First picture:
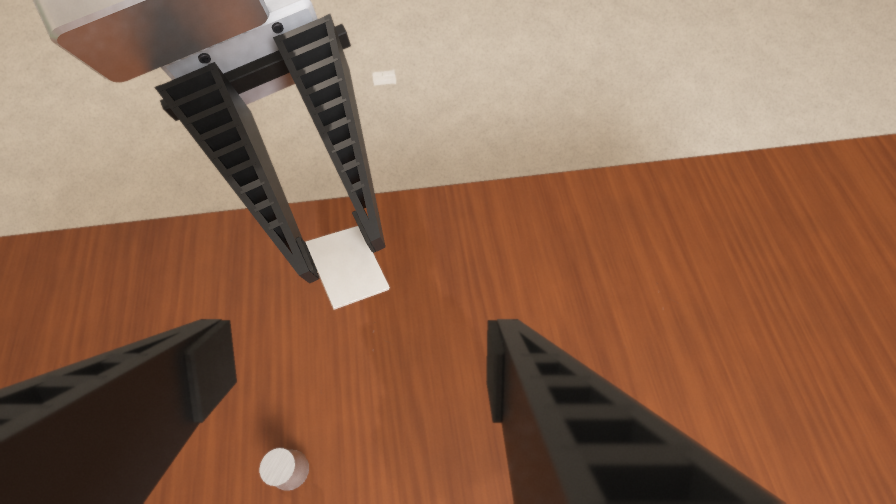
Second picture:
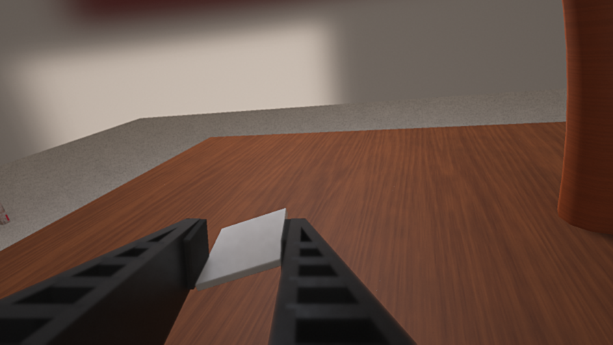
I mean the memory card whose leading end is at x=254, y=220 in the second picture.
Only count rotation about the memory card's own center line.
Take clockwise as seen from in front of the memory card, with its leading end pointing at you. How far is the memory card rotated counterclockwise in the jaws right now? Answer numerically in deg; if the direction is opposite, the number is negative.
-19

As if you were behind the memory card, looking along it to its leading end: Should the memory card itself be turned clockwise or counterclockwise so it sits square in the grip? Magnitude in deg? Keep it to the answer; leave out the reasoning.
19° clockwise

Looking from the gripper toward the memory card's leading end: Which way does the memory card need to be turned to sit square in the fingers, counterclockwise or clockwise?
clockwise

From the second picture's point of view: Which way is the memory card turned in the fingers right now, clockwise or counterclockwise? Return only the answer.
counterclockwise
